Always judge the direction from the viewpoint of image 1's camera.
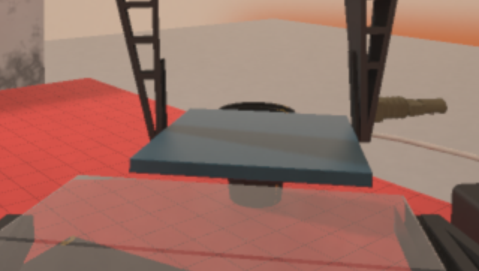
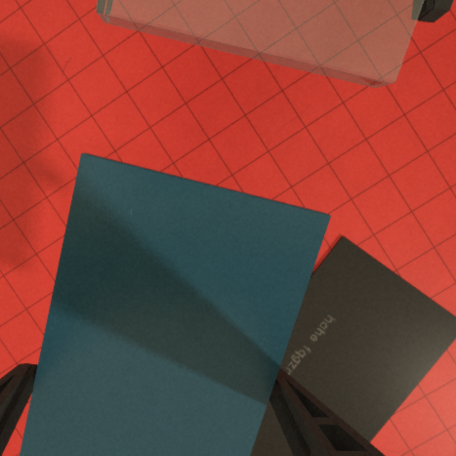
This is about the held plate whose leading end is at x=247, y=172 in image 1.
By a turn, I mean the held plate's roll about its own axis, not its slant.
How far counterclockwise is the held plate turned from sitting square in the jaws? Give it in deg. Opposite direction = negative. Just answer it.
-4
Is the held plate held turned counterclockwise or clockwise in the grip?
Clockwise
